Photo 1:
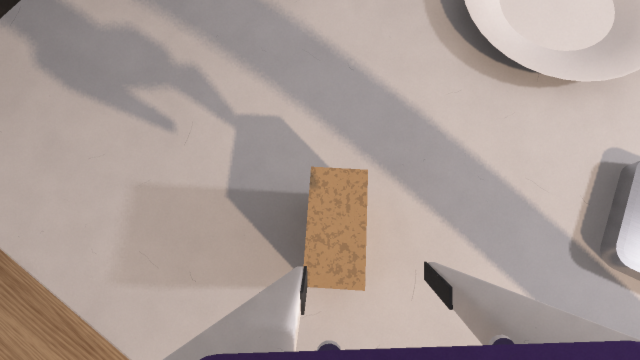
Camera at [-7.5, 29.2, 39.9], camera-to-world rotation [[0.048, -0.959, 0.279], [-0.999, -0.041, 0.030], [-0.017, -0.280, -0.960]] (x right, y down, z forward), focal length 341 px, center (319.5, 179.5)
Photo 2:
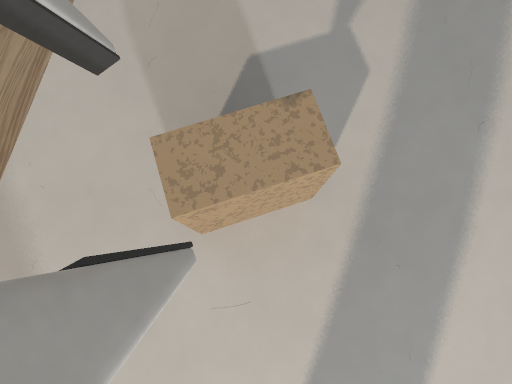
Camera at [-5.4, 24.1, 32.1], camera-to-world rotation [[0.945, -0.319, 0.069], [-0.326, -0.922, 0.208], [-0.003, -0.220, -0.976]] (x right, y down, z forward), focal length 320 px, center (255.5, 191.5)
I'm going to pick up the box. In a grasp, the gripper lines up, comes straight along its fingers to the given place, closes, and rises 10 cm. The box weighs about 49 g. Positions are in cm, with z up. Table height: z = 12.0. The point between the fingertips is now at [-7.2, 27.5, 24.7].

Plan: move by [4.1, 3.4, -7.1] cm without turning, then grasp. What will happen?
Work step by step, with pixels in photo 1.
Open fingertips: [266, 209] and [341, 206]
Their height above the table: 5.6 cm
Way in: a finger hits the box at [344, 217].
Answer: A finger hits the box on the way in.
